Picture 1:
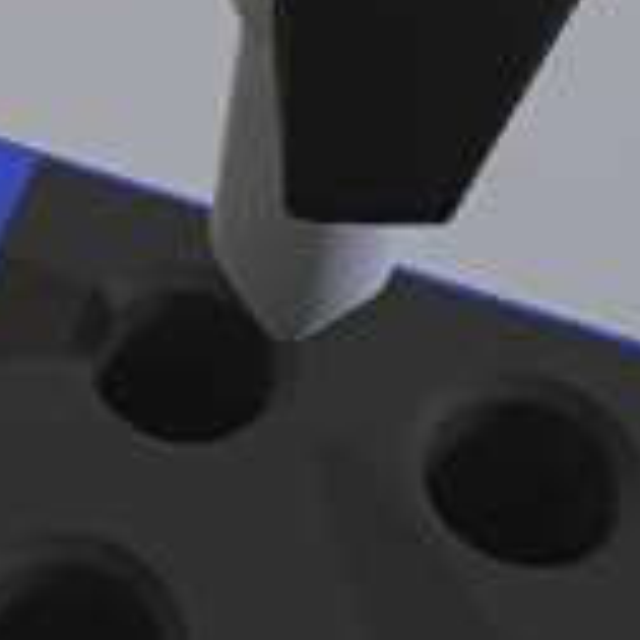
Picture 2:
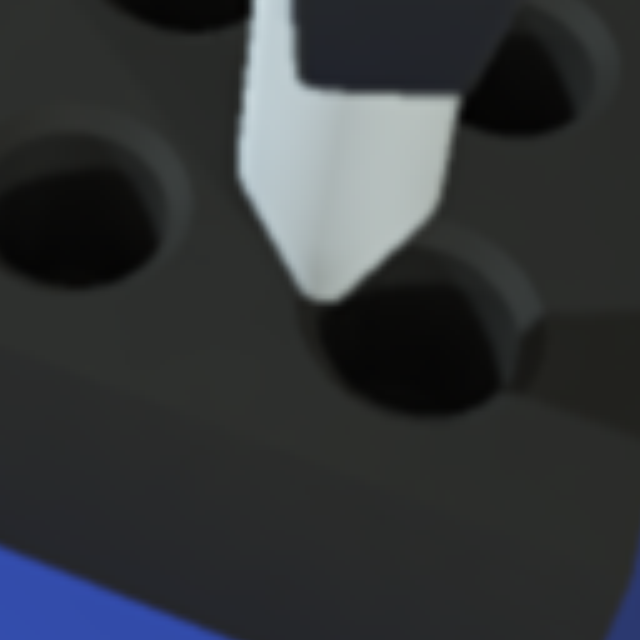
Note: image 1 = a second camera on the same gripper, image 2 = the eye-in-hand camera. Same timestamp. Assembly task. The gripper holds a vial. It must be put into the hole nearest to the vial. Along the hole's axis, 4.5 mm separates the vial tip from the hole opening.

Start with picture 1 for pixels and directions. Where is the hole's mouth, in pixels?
(184, 352)
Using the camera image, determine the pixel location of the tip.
(284, 323)
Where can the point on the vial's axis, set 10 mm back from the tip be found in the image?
(298, 258)
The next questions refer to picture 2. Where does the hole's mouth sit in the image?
(420, 316)
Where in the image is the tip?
(322, 281)
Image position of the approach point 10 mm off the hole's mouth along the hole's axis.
(438, 243)
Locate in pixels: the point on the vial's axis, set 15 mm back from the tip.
(341, 153)
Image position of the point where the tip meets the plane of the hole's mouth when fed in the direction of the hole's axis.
(316, 314)
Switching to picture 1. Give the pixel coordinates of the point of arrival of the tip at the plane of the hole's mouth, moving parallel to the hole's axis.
(279, 354)
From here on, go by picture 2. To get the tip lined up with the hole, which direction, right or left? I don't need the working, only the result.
right
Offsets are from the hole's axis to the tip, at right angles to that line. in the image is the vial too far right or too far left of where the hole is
too far left
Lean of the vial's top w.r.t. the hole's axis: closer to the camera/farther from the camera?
farther
